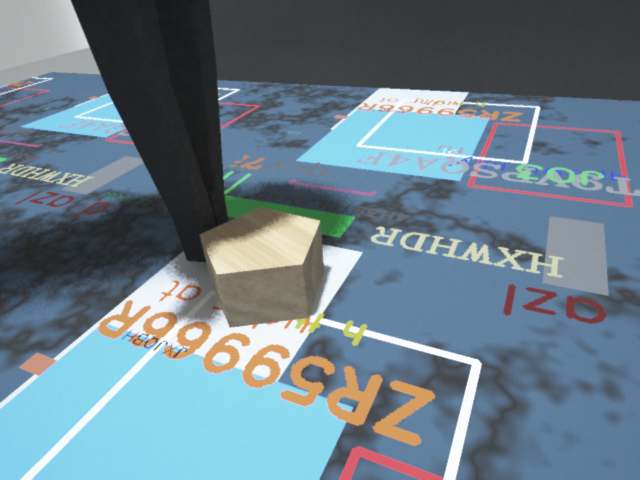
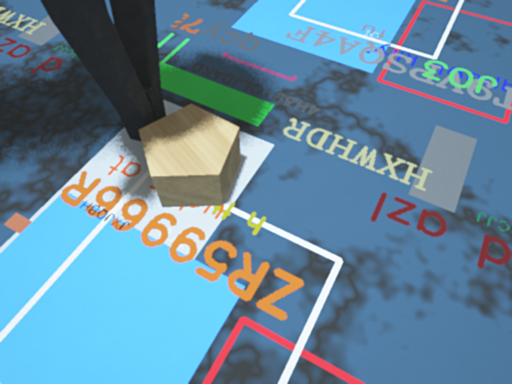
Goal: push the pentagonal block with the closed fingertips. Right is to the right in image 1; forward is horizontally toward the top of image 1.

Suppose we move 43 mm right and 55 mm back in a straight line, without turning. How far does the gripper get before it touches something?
About 6 mm
